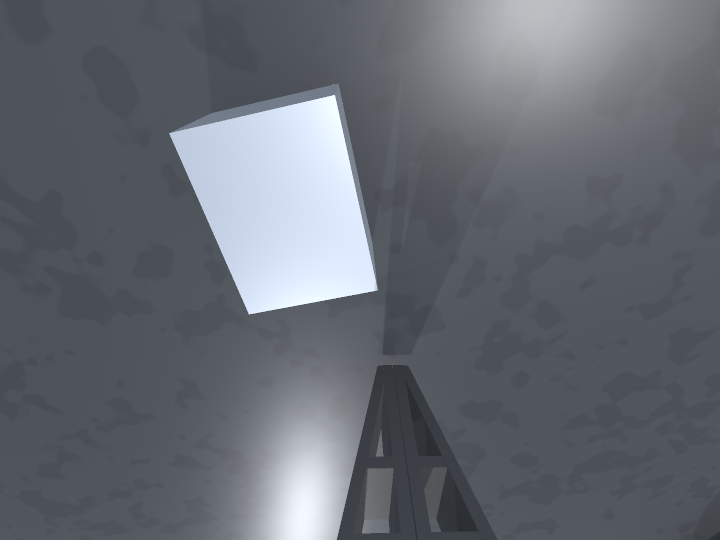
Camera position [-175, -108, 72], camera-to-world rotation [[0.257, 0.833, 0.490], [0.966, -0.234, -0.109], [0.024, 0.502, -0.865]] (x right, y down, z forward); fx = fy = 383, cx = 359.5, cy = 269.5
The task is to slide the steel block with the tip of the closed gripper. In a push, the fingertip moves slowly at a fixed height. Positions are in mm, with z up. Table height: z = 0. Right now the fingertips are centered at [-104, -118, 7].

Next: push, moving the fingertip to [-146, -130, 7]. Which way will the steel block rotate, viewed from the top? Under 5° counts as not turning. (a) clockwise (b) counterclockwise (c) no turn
a
